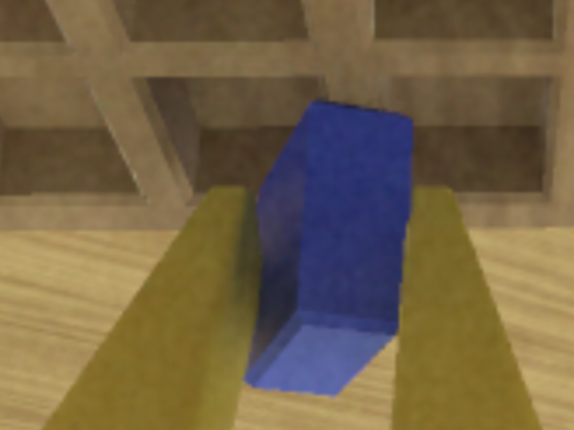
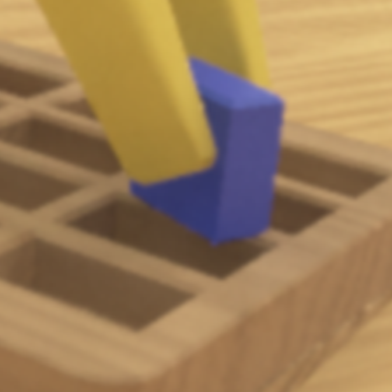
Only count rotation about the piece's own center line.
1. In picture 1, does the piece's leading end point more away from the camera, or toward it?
Away
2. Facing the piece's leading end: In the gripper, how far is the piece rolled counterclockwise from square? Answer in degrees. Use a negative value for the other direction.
21.0
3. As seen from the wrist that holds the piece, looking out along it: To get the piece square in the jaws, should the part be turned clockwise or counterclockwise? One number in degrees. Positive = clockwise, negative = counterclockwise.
-21.0
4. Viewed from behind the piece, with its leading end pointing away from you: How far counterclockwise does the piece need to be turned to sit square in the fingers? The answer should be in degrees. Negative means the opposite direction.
21.0
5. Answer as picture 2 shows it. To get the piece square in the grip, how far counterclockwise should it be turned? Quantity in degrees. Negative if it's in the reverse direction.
21.0
